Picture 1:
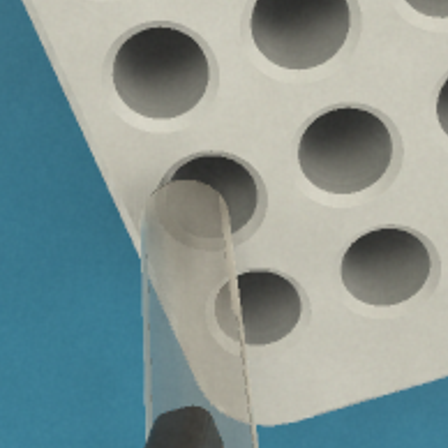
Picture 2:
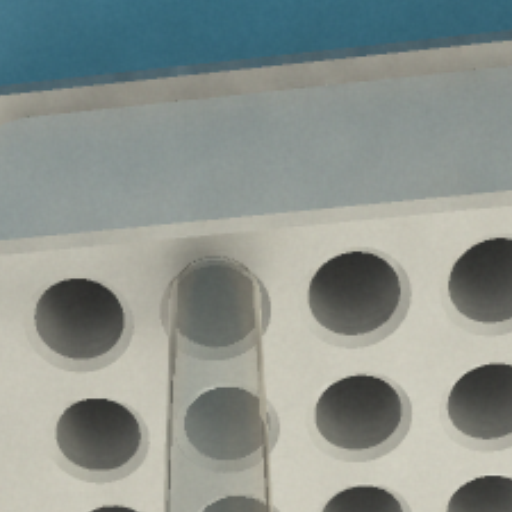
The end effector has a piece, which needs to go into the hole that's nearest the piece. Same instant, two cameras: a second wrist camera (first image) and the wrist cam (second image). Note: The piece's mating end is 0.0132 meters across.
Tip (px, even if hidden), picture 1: [184, 217]
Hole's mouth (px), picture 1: [211, 202]
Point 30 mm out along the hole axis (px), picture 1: [211, 308]
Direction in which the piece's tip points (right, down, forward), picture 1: [-0.02, -0.61, 0.79]
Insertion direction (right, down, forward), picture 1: [0.03, -0.62, 0.78]
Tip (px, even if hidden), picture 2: [215, 293]
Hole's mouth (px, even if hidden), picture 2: [215, 311]
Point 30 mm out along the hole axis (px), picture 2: [216, 414]
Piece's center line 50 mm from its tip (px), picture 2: [217, 498]
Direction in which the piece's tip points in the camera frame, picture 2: [0.03, -0.66, 0.75]
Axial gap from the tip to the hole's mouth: 2.4 mm
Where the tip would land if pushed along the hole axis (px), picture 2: [215, 286]
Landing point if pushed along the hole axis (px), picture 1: [184, 209]

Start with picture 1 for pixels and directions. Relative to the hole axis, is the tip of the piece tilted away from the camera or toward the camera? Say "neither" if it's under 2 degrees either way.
neither

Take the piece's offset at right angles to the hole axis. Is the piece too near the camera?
No

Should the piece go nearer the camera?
Yes

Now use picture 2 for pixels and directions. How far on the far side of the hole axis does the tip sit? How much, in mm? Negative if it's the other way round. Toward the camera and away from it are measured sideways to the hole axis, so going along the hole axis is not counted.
-4.2
